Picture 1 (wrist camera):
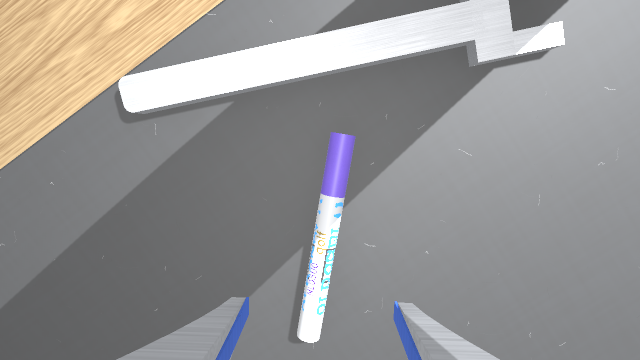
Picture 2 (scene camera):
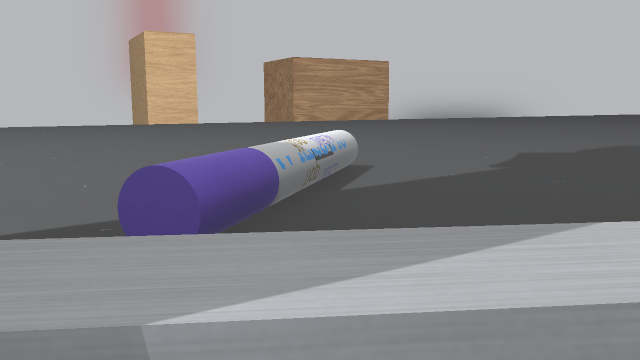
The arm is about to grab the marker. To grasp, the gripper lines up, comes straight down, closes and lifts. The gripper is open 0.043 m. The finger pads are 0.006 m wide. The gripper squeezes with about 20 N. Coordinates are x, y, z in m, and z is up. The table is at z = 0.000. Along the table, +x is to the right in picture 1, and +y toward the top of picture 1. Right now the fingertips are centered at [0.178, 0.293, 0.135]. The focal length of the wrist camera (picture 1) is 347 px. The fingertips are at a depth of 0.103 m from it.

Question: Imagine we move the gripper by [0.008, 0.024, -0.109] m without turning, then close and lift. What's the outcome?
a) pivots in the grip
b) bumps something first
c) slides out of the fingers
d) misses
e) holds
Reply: d

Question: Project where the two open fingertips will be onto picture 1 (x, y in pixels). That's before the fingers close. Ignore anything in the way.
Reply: [301, 179] and [373, 181]

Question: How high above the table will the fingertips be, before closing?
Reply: 0.026 m
